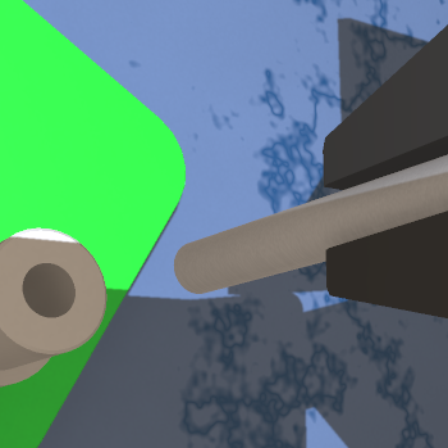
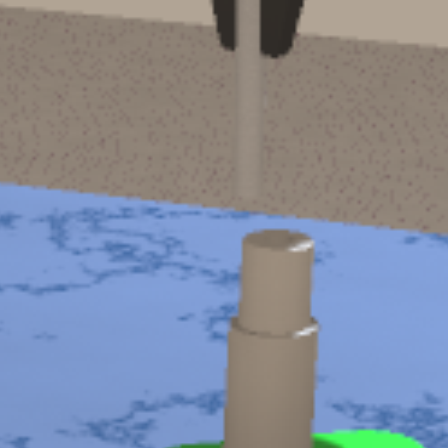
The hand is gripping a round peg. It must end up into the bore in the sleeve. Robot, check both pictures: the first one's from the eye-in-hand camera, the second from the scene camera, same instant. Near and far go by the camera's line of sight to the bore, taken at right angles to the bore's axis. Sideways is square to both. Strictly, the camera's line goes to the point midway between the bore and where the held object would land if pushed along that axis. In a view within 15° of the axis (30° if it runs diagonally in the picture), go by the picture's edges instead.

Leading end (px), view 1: (196, 268)
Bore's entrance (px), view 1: (49, 290)
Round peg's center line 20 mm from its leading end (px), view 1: (295, 238)
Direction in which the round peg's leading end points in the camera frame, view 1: [-0.63, 0.07, 0.77]
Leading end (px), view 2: (247, 194)
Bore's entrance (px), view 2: (278, 239)
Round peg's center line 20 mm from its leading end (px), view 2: (249, 97)
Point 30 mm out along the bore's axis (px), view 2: (286, 97)
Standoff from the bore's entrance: 12.5 mm
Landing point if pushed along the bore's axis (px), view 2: (244, 253)
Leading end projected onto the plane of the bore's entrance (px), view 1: (146, 286)
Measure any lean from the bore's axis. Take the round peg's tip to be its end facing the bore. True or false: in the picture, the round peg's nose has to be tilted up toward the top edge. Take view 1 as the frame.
False
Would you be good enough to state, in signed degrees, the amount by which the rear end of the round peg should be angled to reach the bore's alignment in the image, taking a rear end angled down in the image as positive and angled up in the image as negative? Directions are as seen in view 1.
-2°
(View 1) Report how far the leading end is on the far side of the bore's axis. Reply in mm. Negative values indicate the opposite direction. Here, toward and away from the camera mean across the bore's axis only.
12.5
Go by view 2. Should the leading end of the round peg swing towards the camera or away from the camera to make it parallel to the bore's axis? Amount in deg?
1° away
